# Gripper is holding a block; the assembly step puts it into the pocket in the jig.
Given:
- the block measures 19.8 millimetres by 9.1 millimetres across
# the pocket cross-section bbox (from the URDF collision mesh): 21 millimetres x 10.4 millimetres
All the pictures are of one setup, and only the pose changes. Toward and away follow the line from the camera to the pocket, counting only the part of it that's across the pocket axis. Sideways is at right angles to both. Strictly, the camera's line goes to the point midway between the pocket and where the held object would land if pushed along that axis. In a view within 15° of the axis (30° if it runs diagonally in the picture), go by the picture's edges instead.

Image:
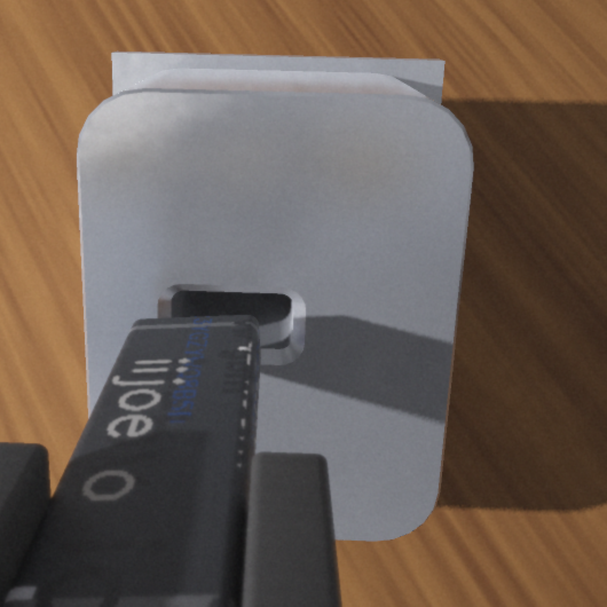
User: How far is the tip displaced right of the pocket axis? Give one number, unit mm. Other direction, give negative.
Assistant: -5
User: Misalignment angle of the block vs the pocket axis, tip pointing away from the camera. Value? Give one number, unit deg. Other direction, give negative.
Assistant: 0
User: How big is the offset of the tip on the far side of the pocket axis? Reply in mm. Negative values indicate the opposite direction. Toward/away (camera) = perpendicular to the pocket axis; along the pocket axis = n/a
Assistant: 0
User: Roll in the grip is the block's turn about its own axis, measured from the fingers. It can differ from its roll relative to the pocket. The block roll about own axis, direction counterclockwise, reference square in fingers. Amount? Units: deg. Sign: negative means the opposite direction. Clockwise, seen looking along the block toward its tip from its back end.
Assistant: 4
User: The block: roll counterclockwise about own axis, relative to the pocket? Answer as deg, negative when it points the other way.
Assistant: 4

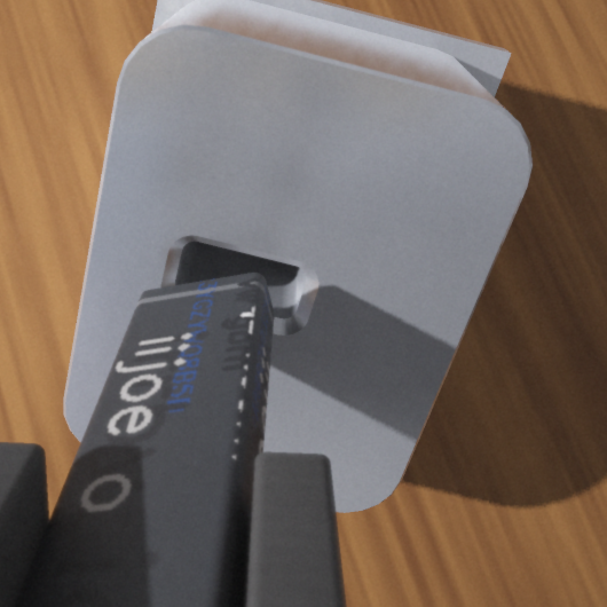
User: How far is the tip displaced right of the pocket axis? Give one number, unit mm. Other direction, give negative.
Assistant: -4
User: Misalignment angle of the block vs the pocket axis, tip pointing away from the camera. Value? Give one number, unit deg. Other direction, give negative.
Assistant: -2
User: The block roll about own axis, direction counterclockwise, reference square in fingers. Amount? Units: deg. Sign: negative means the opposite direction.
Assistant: 14
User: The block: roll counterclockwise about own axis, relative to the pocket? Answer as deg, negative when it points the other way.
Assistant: 27

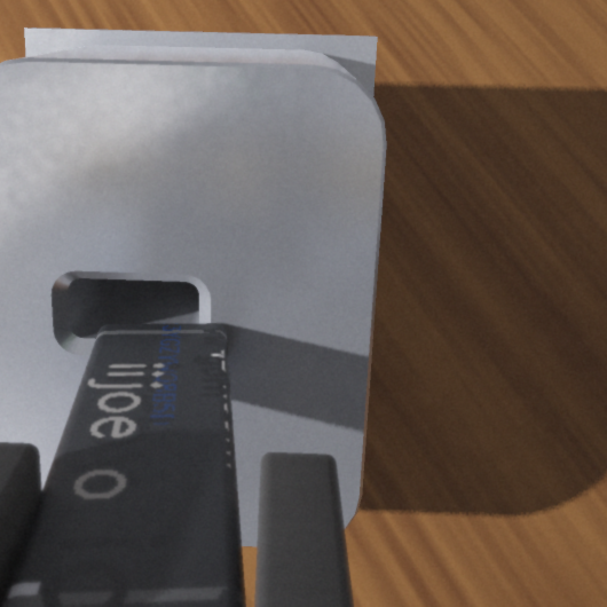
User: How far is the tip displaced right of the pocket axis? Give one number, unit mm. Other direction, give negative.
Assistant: 7
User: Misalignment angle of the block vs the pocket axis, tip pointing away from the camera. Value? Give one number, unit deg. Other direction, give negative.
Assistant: 4
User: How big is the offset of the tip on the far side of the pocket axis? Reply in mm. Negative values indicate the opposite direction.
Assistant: 3
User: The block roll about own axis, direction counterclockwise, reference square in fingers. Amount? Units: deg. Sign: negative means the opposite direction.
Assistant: 0
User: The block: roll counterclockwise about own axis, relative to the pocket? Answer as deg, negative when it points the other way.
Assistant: 0

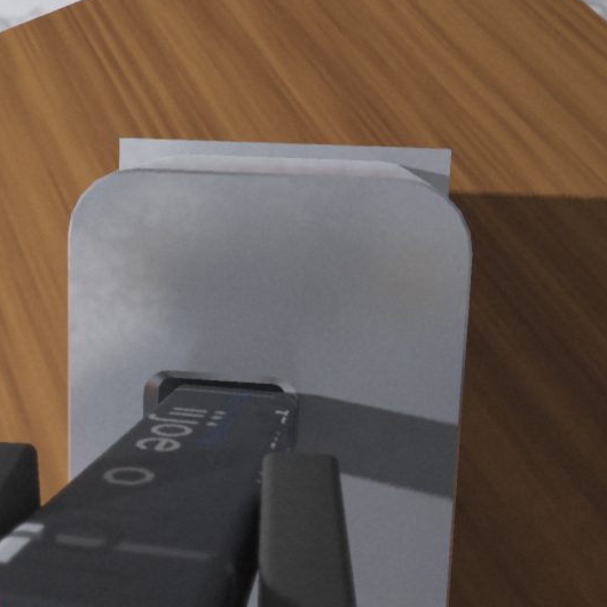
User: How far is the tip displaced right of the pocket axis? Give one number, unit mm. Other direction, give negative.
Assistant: 2
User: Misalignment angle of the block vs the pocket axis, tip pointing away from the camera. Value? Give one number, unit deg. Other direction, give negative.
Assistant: 7
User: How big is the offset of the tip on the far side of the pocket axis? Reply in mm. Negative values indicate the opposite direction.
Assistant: -2
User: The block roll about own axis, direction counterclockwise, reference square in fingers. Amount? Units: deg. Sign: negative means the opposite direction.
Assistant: -1
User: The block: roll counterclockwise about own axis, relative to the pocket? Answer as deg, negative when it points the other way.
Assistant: 0

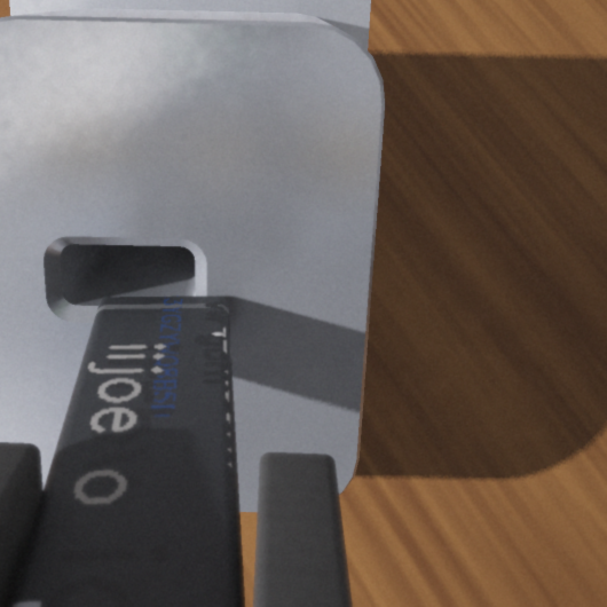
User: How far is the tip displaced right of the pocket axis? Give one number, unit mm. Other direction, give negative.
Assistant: 8
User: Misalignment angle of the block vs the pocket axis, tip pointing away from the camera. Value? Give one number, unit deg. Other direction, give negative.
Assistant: -2
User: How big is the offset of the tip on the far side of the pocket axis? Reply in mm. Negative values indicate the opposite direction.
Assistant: 4
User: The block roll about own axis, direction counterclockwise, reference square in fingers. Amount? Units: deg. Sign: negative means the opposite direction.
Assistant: 0
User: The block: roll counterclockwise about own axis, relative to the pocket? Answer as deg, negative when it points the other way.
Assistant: 0

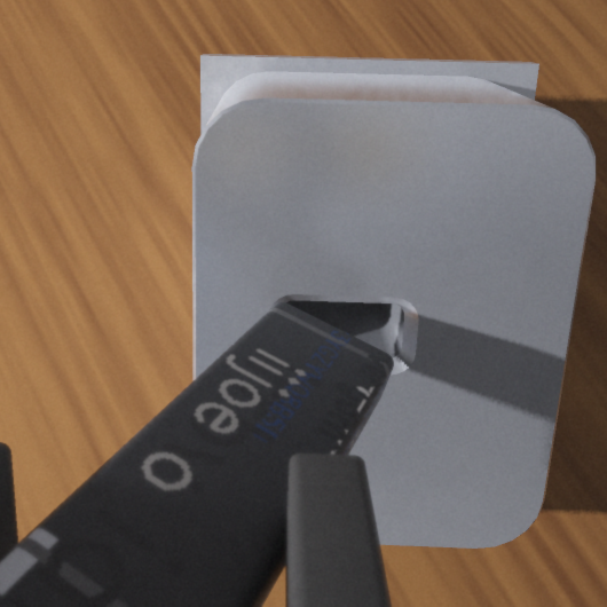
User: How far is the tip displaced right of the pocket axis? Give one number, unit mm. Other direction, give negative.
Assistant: -3
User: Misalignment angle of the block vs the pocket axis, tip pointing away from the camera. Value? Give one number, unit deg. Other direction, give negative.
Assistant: 4
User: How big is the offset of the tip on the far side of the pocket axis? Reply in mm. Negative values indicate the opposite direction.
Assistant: -4
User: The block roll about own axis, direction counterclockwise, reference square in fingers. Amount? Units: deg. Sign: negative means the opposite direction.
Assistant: -15
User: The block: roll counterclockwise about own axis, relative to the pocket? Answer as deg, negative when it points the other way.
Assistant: -15

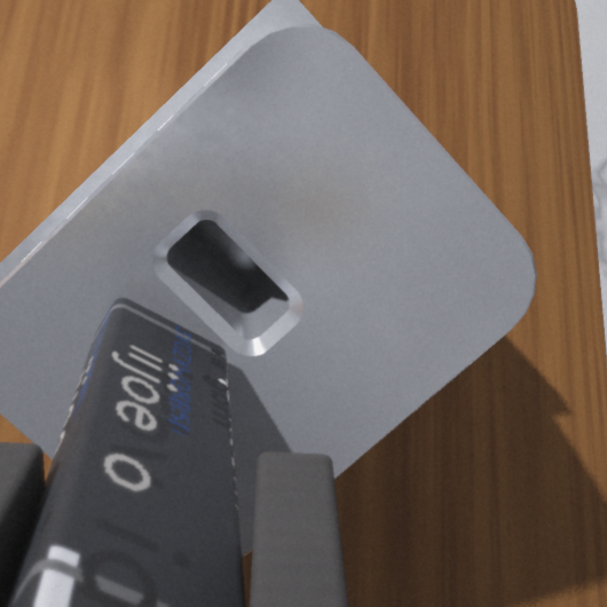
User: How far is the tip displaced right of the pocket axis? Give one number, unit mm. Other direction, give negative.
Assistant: -9
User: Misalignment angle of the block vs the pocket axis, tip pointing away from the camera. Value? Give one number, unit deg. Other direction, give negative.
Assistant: -2
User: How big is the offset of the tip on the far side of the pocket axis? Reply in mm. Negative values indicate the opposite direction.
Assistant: 10
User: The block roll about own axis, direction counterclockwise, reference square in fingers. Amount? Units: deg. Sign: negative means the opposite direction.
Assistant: -30
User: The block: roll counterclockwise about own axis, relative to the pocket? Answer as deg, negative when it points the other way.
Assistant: 16

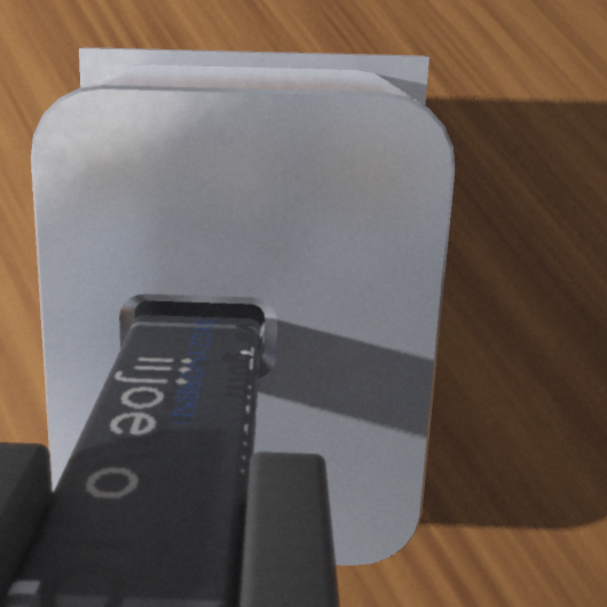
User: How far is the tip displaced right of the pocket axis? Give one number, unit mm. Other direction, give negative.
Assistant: 0
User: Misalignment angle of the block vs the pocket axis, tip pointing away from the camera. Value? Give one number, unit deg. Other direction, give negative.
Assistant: 0
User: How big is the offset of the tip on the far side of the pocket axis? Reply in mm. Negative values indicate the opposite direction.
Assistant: 0
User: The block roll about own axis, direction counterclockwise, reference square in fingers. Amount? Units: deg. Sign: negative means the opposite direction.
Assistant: 0
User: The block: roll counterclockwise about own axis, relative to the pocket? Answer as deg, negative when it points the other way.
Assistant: 0
